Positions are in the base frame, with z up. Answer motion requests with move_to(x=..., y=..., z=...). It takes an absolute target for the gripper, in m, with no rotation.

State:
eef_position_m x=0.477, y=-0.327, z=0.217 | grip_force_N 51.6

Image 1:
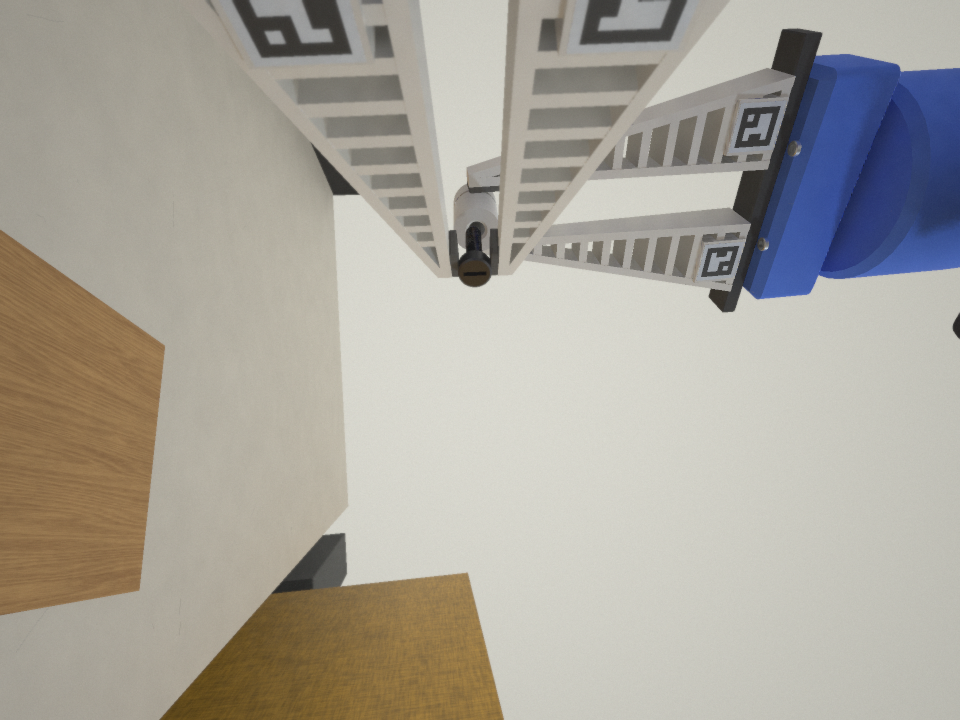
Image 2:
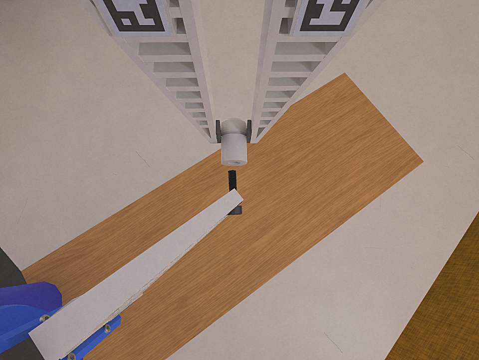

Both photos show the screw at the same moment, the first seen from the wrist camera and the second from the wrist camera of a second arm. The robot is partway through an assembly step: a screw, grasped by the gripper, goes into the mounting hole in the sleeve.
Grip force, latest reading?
51.6 N

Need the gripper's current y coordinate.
-0.327 m
